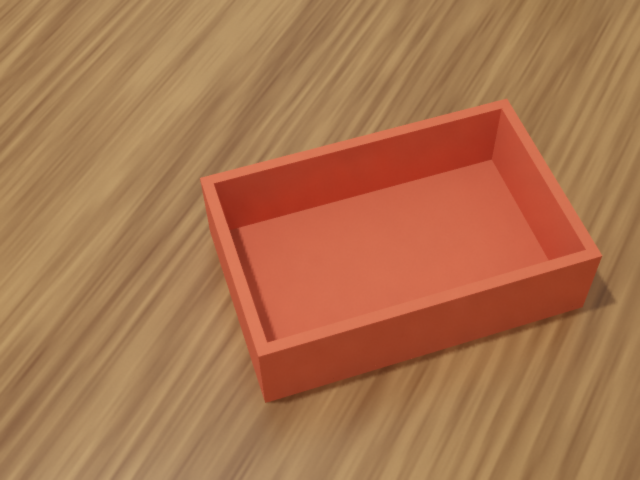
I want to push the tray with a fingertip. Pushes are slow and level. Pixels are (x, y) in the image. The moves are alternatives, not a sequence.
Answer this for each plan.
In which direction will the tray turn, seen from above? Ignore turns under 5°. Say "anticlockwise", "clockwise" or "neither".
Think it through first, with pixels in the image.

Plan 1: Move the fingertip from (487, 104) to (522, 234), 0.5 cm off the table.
Center of mass: (391, 250)
Looking along the push, its line passes 5.1 cm left of the center of mass.
Pushing on the left turns it clockwise.
Answer: clockwise

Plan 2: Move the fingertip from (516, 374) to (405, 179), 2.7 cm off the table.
Center of mass: (391, 250)
Looking along the push, its line passes 1.2 cm right of the center of mass.
Pushing on the right turns it counterclockwise.
Answer: anticlockwise

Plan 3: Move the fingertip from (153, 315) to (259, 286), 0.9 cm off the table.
Center of mass: (391, 250)
Looking along the push, its line passes 0.2 cm left of the center of mass.
That leaves almost no lever to turn it.
Answer: neither

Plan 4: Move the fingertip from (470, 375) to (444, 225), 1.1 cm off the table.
Center of mass: (391, 250)
Looking along the push, its line passes 2.1 cm right of the center of mass.
Pushing on the right turns it counterclockwise.
Answer: anticlockwise

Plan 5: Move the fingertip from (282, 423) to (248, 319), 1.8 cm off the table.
Center of mass: (391, 250)
Looking along the push, its line passes 5.8 cm left of the center of mass.
Pushing on the left turns it clockwise.
Answer: clockwise

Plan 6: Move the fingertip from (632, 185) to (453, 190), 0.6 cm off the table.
Center of mass: (391, 250)
Looking along the push, its line passes 3.1 cm right of the center of mass.
Pushing on the right turns it counterclockwise.
Answer: anticlockwise
